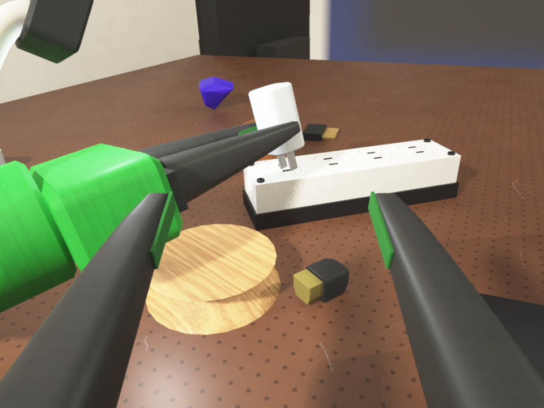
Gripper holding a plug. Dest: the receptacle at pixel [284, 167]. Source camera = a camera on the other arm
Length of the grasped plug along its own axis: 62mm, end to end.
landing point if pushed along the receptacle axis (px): [289, 177]
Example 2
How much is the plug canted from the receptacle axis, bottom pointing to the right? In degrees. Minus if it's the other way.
12
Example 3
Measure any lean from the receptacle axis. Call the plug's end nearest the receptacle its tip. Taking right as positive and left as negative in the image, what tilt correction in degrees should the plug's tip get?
-12°
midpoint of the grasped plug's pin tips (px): [288, 168]
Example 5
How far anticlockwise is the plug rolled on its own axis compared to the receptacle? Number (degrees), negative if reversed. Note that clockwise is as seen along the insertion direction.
22
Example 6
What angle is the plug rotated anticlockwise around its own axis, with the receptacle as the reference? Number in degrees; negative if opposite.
22
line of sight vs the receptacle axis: 67°
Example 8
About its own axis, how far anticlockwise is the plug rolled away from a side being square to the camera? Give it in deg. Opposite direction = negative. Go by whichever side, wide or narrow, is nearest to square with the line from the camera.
34
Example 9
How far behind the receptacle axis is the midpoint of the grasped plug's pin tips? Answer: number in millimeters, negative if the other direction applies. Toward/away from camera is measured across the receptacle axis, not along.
-20.7
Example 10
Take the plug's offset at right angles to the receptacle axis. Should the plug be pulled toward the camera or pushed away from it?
pushed
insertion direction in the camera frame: [0.03, 0.89, 0.46]
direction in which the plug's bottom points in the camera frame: [0.24, 0.90, 0.36]
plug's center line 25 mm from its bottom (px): [281, 137]
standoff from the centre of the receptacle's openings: 7.5 mm
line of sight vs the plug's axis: 73°
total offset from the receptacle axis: 20.9 mm
